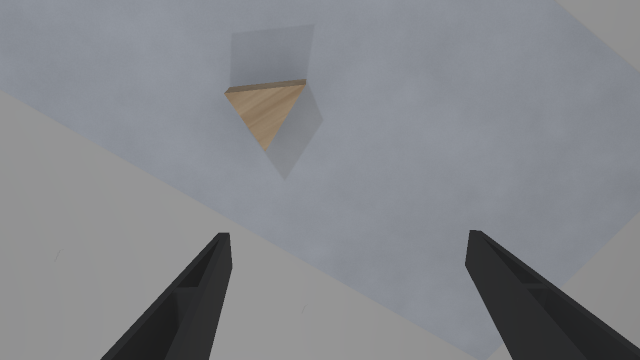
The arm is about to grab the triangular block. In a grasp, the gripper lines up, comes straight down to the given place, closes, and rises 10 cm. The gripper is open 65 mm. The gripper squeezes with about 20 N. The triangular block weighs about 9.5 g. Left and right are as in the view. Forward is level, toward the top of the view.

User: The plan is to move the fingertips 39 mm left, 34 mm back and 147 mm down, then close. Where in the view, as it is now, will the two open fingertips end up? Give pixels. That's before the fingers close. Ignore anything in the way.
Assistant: (210, 173) and (318, 172)

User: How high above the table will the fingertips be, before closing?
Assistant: 12 mm

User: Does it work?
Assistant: No.

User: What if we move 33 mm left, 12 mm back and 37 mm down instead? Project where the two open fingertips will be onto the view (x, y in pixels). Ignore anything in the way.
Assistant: (157, 226) and (338, 224)
